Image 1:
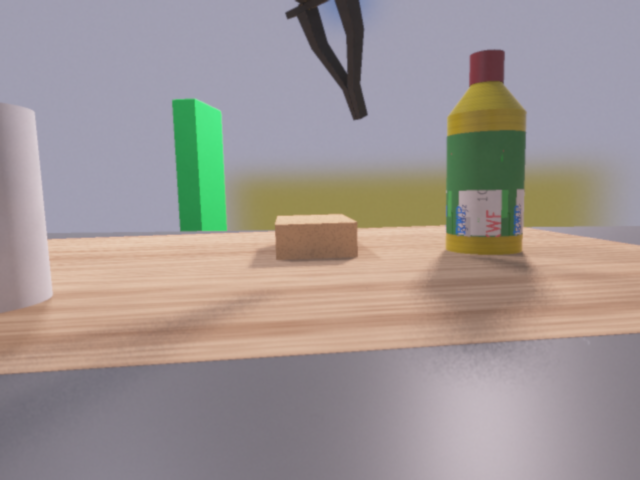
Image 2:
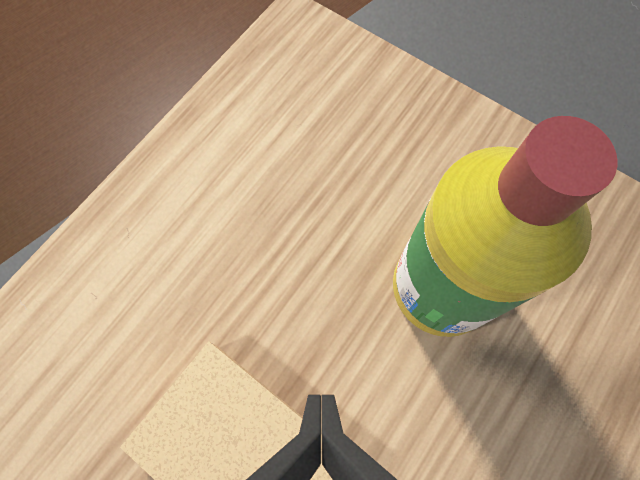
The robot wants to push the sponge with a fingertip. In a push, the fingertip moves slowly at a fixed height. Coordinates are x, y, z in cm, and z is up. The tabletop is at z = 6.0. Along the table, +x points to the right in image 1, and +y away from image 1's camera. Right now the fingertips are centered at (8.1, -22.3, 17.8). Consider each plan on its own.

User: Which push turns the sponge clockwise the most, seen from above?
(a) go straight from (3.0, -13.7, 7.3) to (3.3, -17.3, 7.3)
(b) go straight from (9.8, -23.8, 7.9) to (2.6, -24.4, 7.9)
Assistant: (b)

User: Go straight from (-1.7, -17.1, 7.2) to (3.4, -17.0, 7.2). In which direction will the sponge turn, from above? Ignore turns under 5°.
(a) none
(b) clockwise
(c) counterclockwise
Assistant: b

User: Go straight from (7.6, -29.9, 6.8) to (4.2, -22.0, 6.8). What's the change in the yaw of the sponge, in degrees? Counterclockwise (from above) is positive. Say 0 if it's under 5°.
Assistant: 0

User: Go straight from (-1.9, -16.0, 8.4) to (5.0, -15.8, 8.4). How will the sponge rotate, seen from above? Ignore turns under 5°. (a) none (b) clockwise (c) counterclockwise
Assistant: b
